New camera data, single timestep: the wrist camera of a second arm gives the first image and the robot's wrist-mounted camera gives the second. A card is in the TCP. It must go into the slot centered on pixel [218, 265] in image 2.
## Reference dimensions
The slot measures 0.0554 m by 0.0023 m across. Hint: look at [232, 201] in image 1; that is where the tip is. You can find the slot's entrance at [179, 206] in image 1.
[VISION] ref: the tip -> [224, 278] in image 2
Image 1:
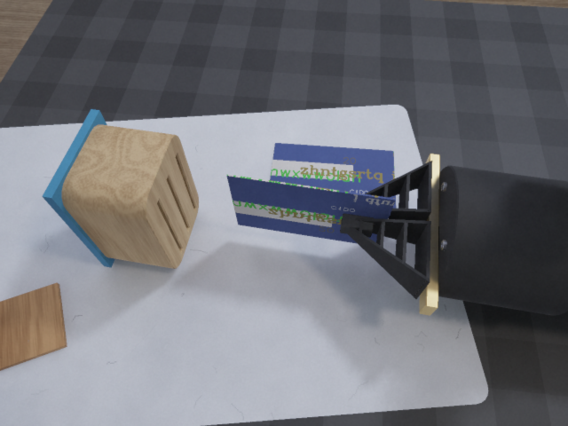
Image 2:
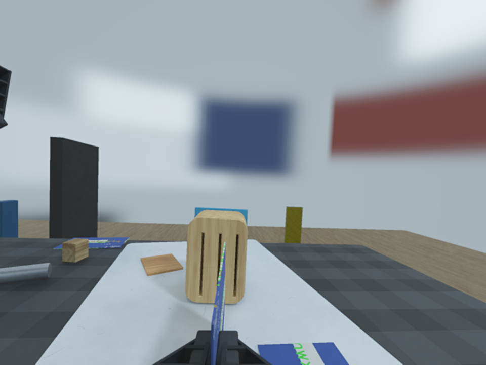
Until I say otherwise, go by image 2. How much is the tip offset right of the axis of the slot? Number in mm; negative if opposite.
5.9

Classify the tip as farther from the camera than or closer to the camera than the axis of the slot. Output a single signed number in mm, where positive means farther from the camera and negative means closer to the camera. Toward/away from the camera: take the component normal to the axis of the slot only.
-3.6

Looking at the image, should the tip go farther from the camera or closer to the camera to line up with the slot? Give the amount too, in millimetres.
3.6 mm farther

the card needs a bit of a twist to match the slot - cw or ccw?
cw

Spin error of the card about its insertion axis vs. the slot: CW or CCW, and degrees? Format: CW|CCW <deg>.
CCW 2
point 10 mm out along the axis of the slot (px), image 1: [196, 208]
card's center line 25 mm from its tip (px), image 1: [276, 208]
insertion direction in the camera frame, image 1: [-0.98, -0.15, 0.10]
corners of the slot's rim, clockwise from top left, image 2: [218, 233], [221, 234], [218, 296], [216, 296]
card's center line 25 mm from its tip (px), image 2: [222, 298]
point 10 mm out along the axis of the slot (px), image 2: [217, 270]
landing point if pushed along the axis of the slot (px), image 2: [226, 262]
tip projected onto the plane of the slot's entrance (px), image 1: [181, 194]

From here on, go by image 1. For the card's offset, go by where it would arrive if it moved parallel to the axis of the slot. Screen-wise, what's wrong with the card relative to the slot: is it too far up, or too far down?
It's too far up on the screen.

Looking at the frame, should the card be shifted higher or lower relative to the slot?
Lower
